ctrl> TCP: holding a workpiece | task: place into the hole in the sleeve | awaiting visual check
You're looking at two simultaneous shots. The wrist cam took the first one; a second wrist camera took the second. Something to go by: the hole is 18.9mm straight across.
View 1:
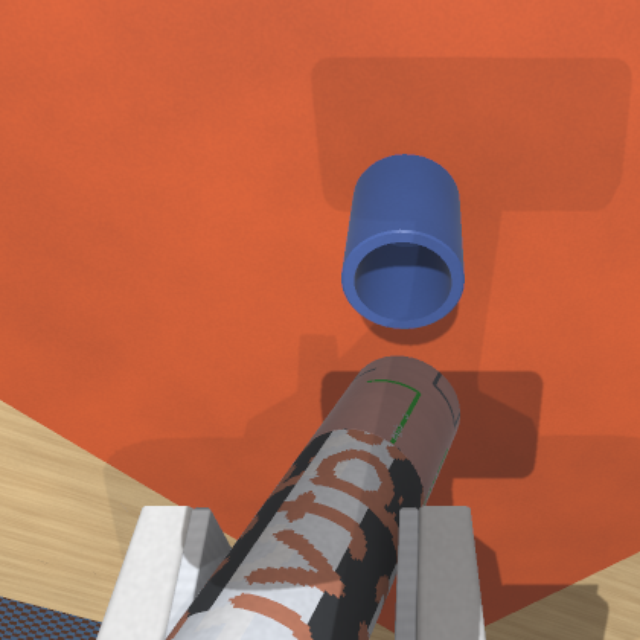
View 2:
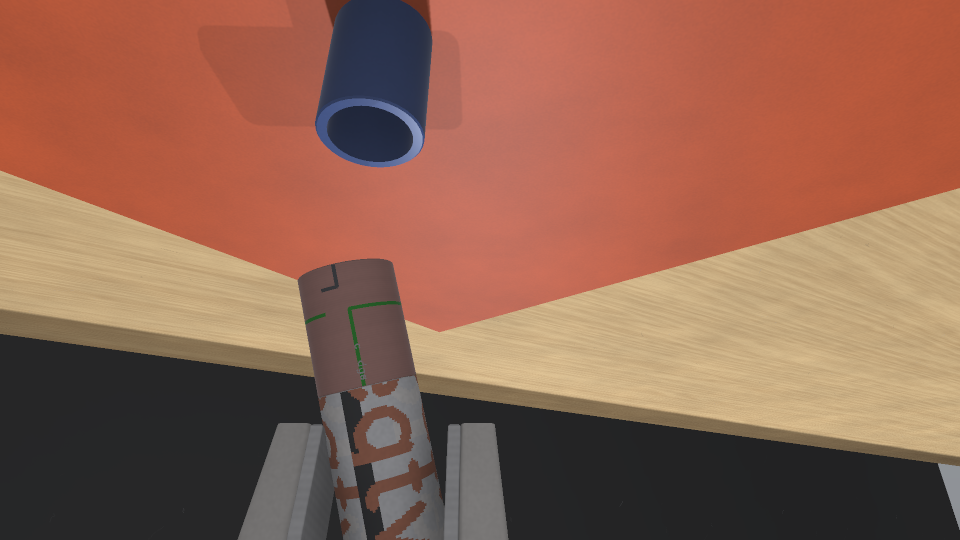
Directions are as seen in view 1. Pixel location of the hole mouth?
(403, 282)
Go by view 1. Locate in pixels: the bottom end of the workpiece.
(405, 406)
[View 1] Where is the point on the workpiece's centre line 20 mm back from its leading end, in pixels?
(364, 477)
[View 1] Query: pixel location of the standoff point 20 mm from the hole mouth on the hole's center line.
(400, 351)
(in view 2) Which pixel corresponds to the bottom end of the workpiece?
(346, 271)
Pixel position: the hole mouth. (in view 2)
(370, 135)
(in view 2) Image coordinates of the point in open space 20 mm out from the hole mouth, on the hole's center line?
(359, 213)
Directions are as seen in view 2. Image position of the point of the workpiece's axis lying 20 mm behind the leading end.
(365, 372)
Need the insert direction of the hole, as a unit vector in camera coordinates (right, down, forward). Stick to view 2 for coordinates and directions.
[0.02, -0.90, 0.43]
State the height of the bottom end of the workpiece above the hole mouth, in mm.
33
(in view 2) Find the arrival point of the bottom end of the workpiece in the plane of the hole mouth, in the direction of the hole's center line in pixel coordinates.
(365, 135)
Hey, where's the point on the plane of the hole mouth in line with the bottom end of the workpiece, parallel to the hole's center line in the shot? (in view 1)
(409, 282)
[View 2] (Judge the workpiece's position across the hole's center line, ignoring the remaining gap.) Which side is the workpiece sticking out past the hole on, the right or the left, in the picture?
left
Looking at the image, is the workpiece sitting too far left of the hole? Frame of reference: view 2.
Yes
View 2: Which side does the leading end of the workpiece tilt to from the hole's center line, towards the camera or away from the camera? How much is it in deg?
10.9° towards
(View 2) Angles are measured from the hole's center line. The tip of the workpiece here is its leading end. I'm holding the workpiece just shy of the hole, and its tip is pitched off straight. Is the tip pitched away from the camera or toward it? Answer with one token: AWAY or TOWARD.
TOWARD
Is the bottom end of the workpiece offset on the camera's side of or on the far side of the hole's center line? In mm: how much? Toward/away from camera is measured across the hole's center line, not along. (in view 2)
0 mm
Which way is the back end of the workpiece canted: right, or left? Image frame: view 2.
It's canted right.
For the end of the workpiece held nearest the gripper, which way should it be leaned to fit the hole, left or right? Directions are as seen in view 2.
left
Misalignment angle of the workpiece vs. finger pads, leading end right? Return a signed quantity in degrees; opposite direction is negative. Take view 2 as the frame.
-13.3
